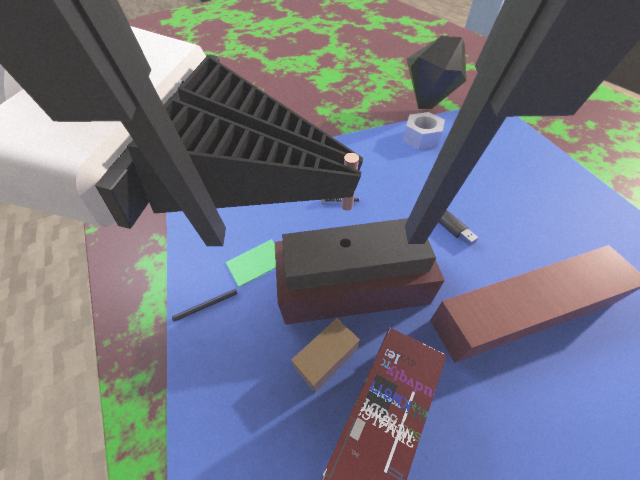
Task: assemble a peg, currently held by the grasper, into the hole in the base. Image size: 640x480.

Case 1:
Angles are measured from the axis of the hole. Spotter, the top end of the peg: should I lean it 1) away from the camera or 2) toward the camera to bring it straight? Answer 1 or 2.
1
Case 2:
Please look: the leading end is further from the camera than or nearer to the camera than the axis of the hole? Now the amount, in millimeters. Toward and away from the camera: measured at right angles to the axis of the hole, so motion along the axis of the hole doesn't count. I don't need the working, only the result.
0 mm
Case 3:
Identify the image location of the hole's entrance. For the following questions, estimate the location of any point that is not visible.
(345, 242)
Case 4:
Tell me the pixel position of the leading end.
(347, 206)
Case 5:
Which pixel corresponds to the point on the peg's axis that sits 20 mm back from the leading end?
(349, 180)
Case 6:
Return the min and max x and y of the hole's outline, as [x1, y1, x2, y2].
[339, 238, 351, 247]
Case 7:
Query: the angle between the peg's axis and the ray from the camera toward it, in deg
40
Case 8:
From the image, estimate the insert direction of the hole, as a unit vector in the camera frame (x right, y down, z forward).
[0.05, 0.59, 0.81]
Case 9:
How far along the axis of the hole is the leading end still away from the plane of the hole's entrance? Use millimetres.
34 mm
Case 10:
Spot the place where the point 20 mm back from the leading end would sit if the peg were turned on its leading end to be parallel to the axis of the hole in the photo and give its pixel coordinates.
(348, 178)
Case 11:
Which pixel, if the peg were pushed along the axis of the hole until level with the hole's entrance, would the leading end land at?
(345, 242)
